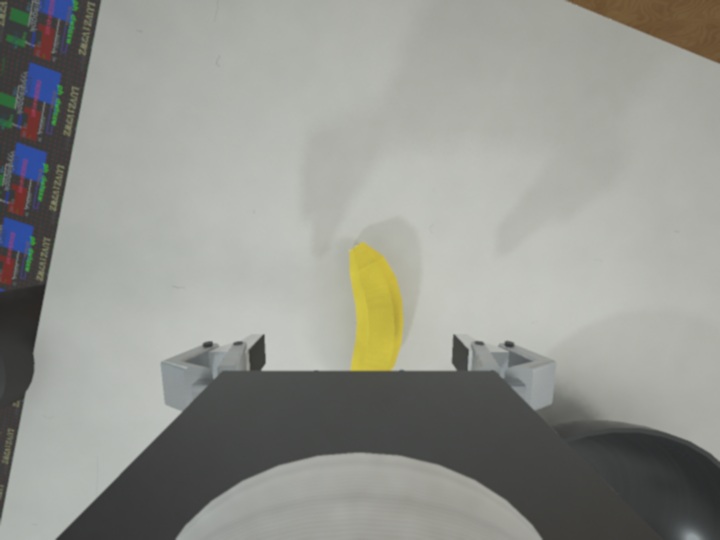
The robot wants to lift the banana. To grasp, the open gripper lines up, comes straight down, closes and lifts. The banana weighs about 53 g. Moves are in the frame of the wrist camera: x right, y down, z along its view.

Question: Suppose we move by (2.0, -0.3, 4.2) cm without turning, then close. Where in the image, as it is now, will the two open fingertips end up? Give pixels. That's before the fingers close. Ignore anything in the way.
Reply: (313, 328) and (459, 328)

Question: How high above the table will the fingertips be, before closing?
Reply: 0.4 cm

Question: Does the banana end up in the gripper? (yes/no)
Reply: yes

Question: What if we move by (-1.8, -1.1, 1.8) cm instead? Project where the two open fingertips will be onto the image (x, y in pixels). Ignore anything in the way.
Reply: (248, 324) and (415, 323)

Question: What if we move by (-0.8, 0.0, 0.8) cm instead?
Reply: (257, 344) and (433, 344)

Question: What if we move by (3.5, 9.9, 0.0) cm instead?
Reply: (326, 519) and (512, 518)
